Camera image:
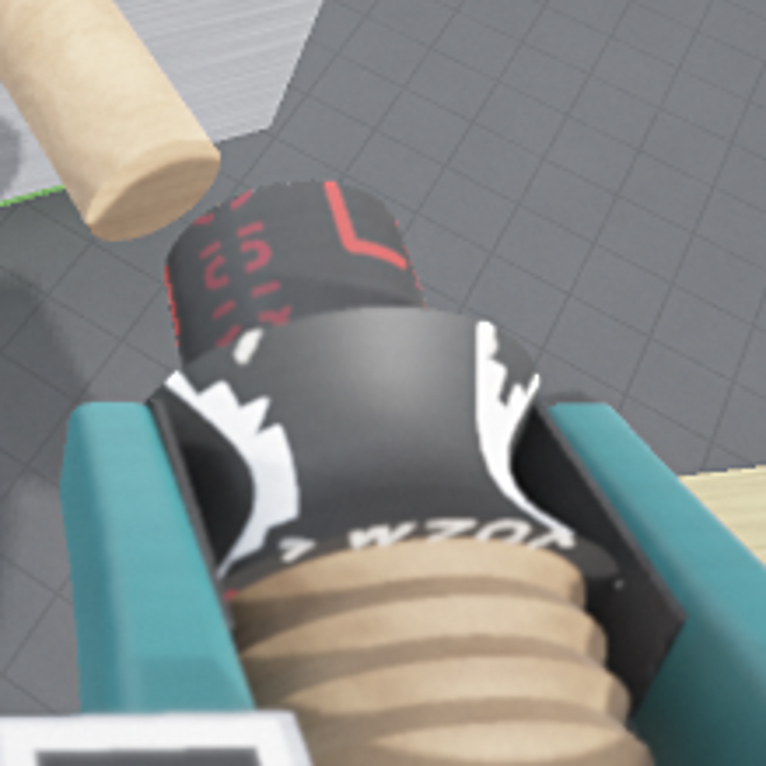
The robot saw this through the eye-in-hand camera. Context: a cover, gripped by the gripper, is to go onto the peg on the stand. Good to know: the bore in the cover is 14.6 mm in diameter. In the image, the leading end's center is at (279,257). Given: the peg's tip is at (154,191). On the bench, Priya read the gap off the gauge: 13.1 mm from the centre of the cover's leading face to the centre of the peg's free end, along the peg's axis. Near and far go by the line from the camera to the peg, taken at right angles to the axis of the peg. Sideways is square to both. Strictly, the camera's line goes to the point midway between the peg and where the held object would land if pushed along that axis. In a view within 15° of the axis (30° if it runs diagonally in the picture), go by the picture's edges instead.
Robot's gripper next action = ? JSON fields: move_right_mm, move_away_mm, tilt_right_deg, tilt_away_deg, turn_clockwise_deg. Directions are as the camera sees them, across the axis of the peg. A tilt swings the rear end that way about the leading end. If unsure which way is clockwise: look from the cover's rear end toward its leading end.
{"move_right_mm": -6.2, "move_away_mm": 0.4, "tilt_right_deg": 15, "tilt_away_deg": 14, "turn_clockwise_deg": 0}
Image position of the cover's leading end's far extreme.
(309,317)
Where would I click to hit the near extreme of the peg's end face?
(131,160)
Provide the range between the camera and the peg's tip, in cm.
12.9 cm
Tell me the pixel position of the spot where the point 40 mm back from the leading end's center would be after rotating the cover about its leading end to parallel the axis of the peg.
(564,668)
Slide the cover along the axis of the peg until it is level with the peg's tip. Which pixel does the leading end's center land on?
(207,153)
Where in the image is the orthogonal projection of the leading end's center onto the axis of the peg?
(222,296)
